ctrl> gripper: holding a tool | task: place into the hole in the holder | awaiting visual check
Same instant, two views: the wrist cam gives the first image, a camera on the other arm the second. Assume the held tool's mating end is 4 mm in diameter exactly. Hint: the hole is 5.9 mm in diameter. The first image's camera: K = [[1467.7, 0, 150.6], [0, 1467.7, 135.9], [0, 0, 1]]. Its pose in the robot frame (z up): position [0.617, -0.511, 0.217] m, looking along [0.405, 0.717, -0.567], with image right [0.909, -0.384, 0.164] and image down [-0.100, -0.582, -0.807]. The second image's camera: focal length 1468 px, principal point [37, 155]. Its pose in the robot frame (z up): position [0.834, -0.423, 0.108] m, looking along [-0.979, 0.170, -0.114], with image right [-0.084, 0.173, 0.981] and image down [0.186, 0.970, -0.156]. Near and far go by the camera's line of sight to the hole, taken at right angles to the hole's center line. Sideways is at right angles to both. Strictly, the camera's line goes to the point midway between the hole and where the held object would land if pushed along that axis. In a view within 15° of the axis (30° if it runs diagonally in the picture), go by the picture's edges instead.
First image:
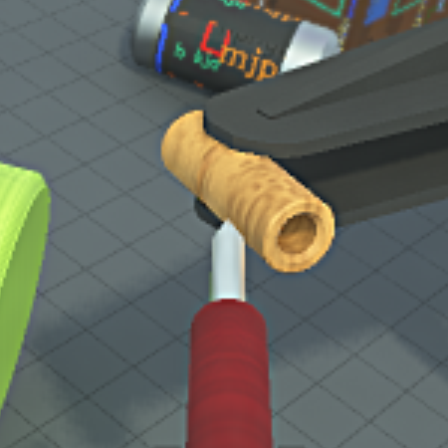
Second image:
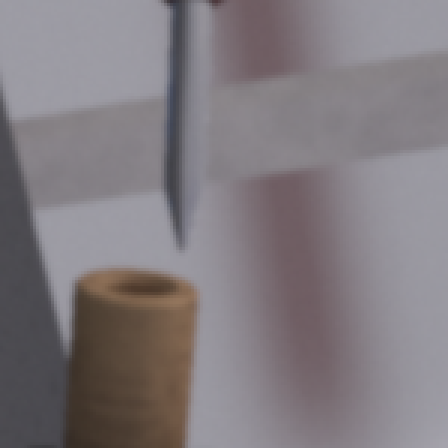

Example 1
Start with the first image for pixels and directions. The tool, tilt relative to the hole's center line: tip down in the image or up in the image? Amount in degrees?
Up, 19°

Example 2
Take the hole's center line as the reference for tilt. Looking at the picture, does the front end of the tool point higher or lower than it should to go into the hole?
higher

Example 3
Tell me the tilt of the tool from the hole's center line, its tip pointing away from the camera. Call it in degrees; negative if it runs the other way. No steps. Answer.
19

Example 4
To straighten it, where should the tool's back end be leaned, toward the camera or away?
It should be leaned away from the camera.

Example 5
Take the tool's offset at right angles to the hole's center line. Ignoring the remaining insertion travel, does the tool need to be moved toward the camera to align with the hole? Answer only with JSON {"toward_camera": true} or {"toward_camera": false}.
{"toward_camera": false}

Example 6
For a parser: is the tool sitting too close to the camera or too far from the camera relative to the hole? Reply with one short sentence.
It is too close to the camera.
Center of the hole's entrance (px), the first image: [300, 237]
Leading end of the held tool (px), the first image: [227, 221]
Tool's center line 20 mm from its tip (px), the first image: [228, 301]
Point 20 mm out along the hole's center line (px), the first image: [383, 310]
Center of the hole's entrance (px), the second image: [136, 283]
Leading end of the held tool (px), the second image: [182, 251]
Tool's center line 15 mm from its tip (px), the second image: [188, 98]
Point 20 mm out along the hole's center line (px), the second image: [153, 51]
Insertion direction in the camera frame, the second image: [-0.06, 0.98, 0.19]
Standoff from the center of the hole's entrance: 0 mm
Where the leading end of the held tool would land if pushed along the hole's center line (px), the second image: [182, 254]
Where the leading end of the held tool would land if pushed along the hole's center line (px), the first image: [226, 220]

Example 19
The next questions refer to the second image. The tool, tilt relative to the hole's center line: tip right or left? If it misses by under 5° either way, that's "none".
none
